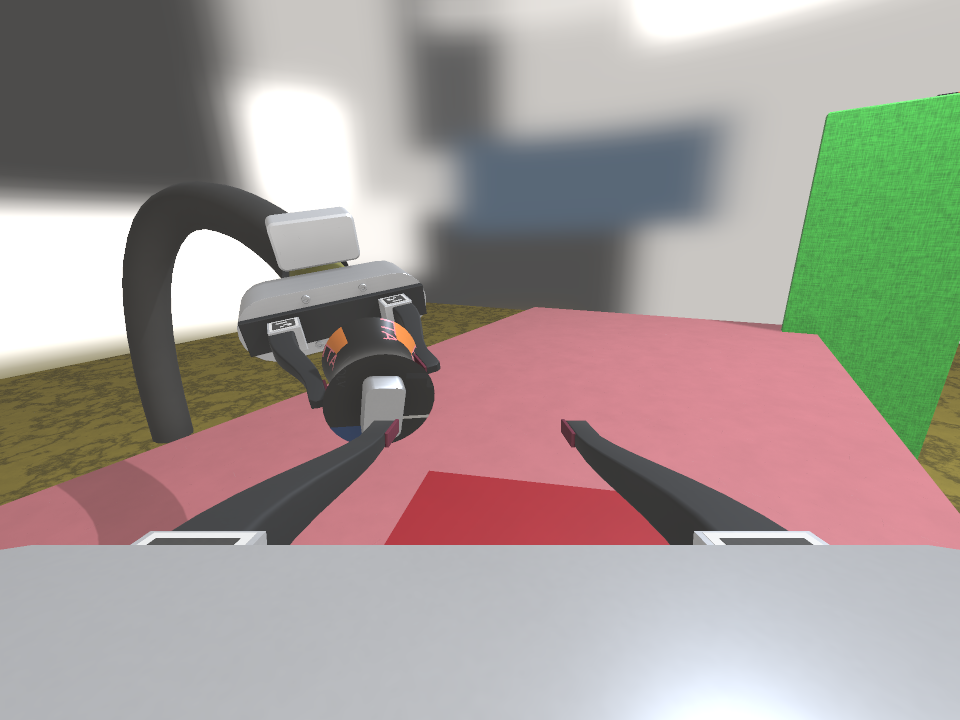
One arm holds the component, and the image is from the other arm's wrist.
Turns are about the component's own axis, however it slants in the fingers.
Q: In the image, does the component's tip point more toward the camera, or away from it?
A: Toward
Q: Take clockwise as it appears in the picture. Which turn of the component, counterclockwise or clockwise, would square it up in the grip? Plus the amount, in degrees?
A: 14° counterclockwise
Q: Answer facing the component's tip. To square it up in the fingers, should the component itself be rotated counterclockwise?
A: Yes
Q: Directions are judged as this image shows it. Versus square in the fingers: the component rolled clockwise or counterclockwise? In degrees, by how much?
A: 14° clockwise
